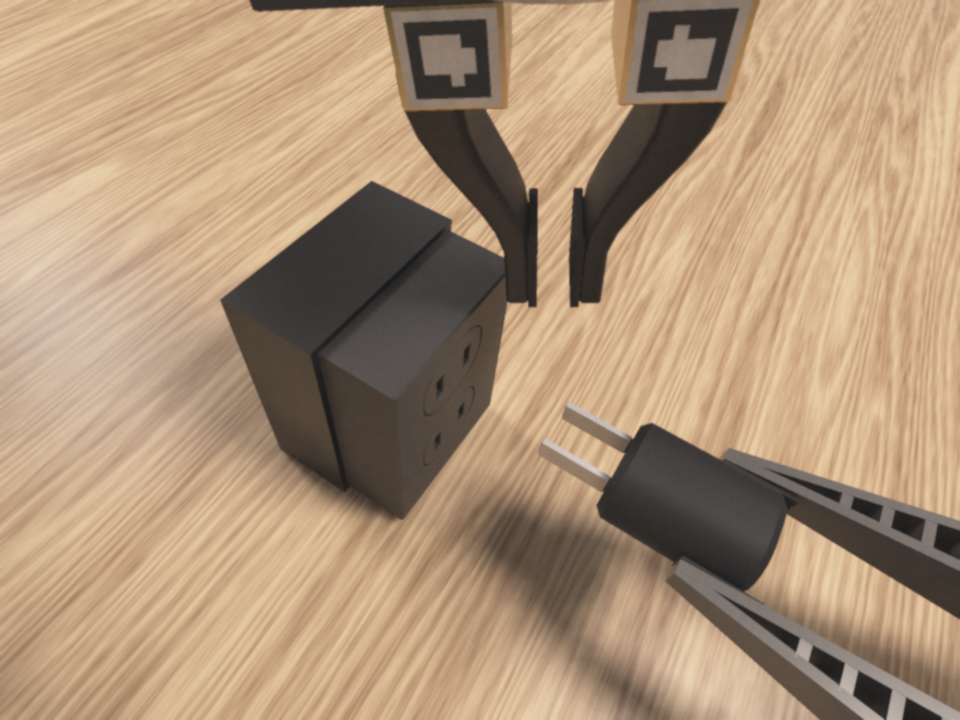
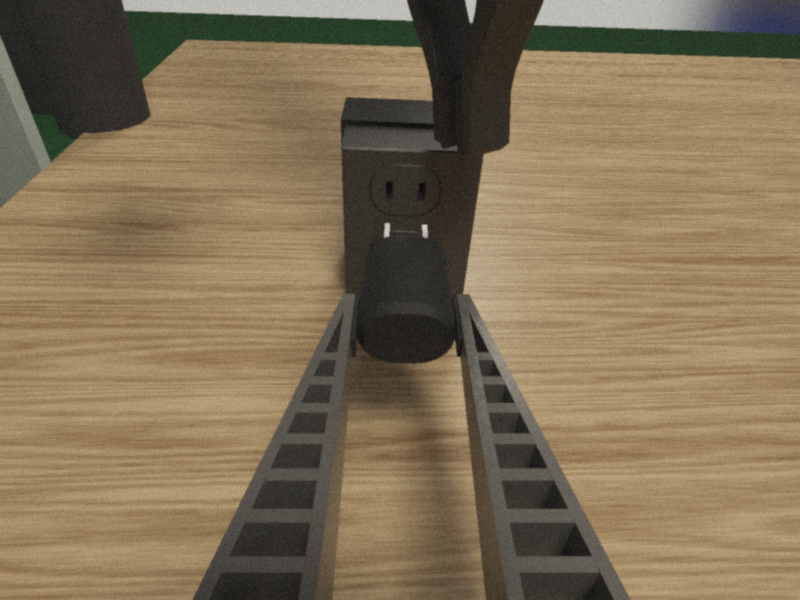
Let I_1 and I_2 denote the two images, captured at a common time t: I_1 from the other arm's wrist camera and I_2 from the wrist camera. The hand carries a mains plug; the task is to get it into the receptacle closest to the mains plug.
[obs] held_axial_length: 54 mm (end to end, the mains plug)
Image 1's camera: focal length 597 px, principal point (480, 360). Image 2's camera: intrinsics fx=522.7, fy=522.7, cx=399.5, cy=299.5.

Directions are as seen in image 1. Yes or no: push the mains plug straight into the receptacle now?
Yes. It's lined up and straight, so guide it straight in.
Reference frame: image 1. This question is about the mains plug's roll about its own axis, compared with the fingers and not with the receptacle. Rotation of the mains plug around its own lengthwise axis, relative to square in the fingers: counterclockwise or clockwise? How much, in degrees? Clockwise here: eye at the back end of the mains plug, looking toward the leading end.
2 deg clockwise
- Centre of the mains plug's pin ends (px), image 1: (552, 427)
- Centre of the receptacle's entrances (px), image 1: (453, 370)
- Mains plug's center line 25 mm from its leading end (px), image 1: (643, 479)
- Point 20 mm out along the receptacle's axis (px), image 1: (518, 407)
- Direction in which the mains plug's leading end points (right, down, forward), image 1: [-0.84, -0.47, 0.27]
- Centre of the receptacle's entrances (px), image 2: (405, 191)
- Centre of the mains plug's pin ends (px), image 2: (405, 231)
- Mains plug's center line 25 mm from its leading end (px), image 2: (405, 274)
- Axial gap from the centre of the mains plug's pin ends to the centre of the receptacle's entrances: 30 mm
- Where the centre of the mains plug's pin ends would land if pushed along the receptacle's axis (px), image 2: (404, 191)
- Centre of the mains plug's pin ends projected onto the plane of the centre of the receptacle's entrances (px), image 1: (453, 371)
